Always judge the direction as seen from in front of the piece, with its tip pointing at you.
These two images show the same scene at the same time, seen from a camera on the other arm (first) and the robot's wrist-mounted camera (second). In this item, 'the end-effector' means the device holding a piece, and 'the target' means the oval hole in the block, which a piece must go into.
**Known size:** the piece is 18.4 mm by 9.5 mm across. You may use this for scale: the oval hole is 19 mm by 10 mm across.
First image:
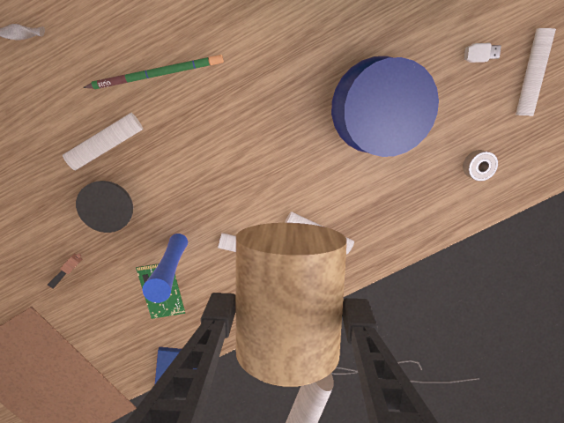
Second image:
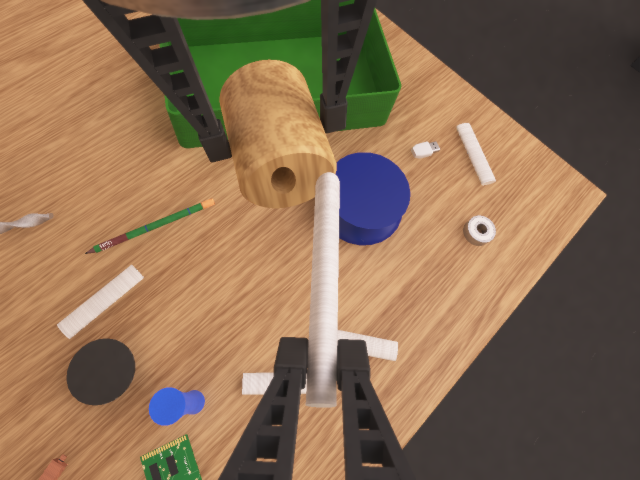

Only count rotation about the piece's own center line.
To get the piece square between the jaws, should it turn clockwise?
yes
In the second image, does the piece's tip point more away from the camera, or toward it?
away
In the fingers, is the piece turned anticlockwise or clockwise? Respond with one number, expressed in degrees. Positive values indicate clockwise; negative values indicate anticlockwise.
-4
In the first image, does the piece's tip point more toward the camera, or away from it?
toward
